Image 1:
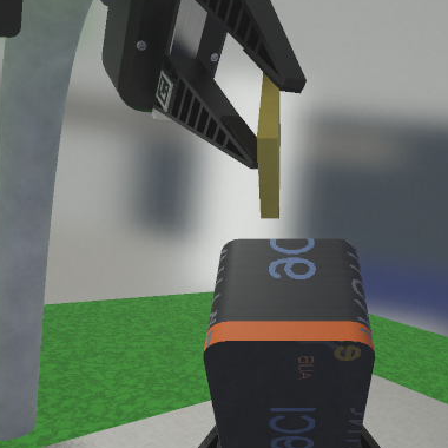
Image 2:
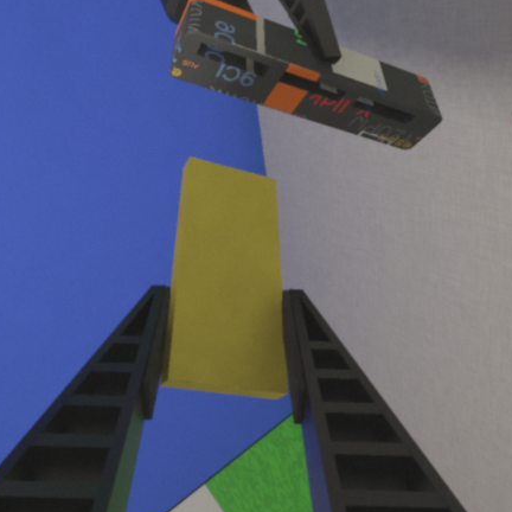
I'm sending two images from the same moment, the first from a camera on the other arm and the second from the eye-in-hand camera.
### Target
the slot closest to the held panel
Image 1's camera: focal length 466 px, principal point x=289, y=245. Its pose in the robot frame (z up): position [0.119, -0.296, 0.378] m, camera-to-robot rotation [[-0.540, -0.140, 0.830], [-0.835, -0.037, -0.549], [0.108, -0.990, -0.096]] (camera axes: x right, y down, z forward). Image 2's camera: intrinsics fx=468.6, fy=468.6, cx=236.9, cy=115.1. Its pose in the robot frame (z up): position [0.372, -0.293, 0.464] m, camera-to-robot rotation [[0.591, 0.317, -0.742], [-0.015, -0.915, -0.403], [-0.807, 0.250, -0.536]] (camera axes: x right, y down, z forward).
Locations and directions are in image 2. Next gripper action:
It's lined up and straight, so guide it straight in.

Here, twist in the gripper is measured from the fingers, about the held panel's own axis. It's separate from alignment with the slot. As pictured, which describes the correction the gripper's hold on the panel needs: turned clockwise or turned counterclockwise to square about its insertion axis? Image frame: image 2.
It needs to be turned counterclockwise.

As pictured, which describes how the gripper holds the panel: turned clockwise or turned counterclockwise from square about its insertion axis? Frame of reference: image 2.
It's held turned clockwise from square.

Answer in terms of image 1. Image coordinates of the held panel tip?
x=268, y=181

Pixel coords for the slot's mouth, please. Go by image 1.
x=260, y=312

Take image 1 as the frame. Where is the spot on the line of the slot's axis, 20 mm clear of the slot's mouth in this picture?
x=264, y=258

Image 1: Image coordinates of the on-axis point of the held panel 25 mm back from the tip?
x=270, y=146

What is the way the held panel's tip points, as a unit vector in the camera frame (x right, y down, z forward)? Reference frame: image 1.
[0.01, 0.64, -0.77]

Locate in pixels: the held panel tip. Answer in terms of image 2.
x=230, y=173

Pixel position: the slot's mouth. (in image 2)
x=233, y=60

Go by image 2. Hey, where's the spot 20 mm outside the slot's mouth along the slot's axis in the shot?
x=232, y=92

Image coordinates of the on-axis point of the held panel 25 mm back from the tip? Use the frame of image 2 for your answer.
x=228, y=239

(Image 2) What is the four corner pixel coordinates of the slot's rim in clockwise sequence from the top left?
x=201, y=42, x=270, y=66, x=263, y=77, x=195, y=54

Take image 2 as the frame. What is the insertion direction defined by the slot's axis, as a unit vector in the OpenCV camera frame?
[0.01, -0.73, 0.68]

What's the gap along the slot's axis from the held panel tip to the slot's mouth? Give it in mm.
59.6 mm

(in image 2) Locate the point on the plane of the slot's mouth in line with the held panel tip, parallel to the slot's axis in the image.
x=233, y=60

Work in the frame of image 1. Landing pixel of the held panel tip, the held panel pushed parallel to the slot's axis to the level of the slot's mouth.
x=260, y=312

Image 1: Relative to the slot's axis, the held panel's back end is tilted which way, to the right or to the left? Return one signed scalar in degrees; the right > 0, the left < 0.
0

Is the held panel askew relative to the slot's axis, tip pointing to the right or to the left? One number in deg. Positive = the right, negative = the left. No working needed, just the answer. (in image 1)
0
